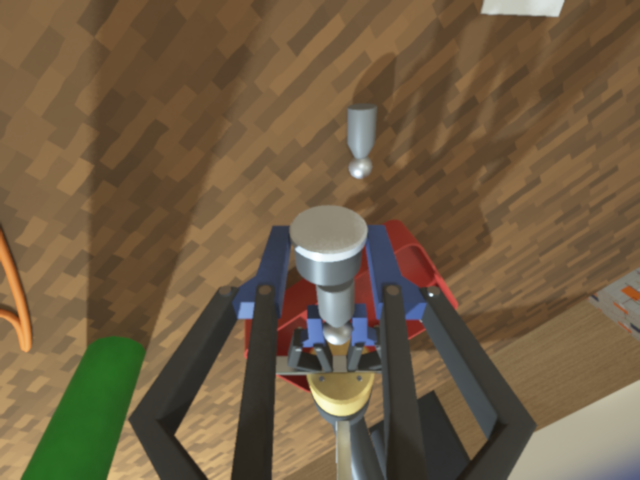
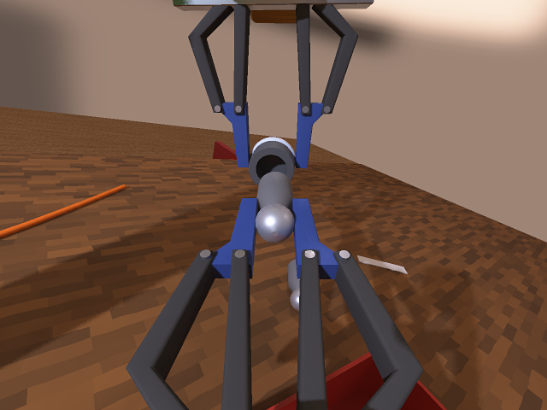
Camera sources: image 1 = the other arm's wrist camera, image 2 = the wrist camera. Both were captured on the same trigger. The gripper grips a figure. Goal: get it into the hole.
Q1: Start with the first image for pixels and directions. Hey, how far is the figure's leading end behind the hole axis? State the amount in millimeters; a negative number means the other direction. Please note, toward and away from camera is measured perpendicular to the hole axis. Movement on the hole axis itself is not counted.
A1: 5.3
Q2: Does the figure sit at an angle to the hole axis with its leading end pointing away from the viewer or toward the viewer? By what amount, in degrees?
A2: away, 2.7°
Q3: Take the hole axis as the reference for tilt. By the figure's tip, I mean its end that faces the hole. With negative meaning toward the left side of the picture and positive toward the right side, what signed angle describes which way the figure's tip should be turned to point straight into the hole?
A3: +2.8°
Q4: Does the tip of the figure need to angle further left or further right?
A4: Further right
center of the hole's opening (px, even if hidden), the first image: (328, 261)
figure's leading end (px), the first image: (334, 278)
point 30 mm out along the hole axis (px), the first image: (328, 296)
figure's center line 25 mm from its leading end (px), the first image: (336, 305)
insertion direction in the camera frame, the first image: [-0.02, -0.76, -0.65]
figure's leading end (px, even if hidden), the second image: (275, 187)
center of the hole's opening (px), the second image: (271, 169)
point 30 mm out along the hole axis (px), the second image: (268, 186)
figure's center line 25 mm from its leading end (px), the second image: (275, 202)
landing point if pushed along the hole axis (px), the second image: (276, 176)
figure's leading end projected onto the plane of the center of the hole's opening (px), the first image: (335, 254)
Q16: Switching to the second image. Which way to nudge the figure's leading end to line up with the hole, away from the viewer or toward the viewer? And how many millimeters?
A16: toward, 4.7 mm
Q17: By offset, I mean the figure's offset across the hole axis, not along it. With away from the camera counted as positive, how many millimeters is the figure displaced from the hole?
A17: 4.7 mm
